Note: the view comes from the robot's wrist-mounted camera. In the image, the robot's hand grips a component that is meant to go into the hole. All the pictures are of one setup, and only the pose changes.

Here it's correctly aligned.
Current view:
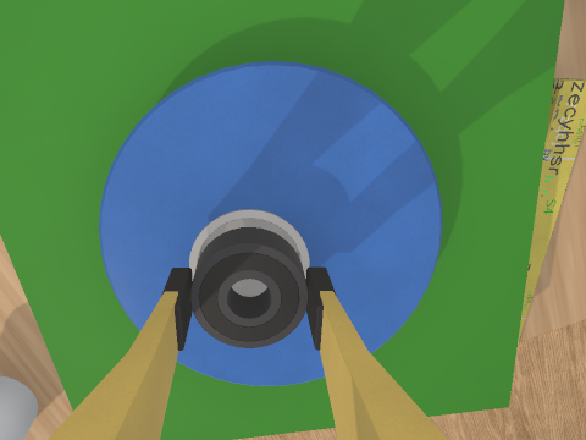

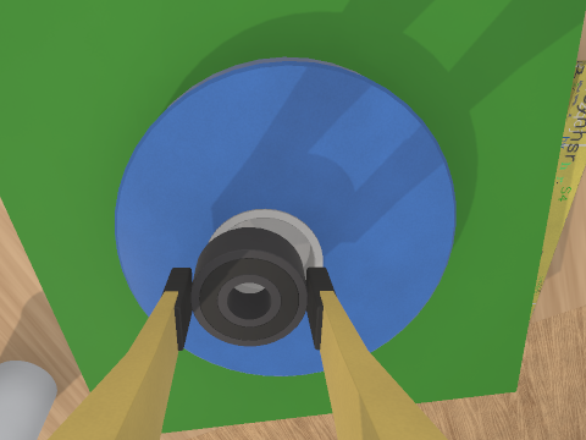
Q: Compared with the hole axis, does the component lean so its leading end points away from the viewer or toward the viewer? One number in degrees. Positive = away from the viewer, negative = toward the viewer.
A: -2.4
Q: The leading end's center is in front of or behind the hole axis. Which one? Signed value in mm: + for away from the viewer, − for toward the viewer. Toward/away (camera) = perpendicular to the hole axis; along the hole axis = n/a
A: -2
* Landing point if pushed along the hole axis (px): (250, 262)
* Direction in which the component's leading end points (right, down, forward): [-0.01, -0.54, 0.84]

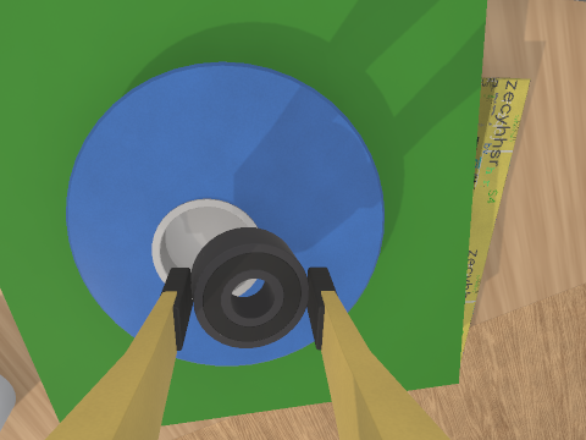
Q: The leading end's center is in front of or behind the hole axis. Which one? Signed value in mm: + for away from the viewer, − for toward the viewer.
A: -1
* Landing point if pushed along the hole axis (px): (243, 253)
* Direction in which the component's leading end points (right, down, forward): [-0.20, -0.43, 0.88]

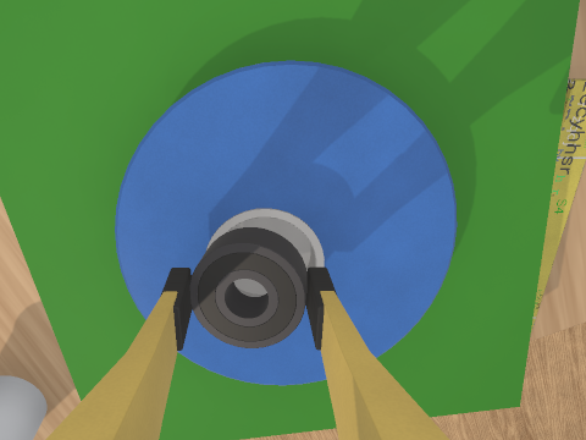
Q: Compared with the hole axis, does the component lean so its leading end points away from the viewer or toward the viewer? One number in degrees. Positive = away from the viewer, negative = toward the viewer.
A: 0.3
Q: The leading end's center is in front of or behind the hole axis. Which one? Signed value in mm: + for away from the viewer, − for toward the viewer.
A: 0
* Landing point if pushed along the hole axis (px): (253, 268)
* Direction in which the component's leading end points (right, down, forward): [0.13, -0.43, 0.89]

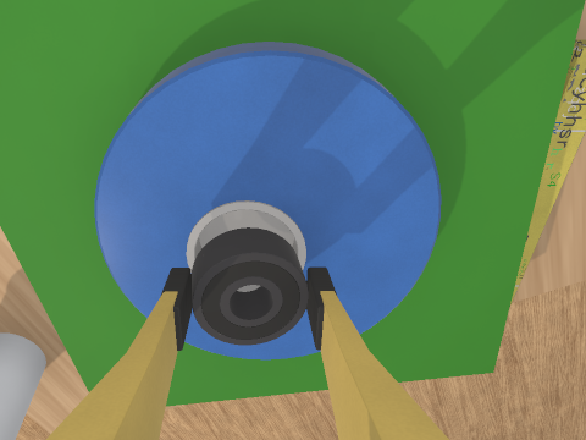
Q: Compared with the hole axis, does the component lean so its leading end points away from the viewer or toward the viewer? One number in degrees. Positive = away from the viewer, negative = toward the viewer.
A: -0.3
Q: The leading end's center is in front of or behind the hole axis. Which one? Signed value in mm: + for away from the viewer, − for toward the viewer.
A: 0
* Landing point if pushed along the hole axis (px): (246, 256)
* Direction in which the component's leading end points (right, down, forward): [-0.13, -0.59, 0.79]

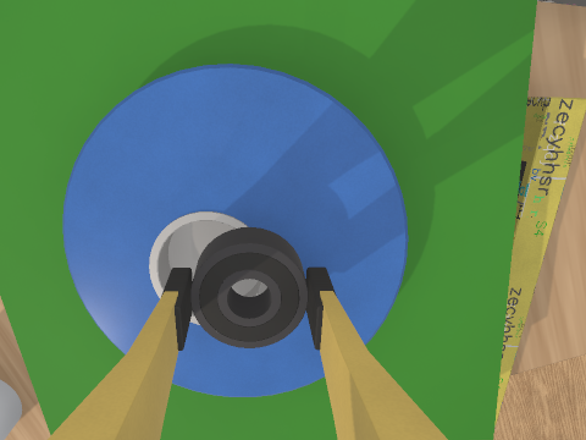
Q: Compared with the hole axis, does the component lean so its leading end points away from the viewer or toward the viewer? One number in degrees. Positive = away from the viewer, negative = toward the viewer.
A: -1.9
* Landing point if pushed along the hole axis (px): (250, 273)
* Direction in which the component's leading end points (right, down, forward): [-0.02, -0.44, 0.90]
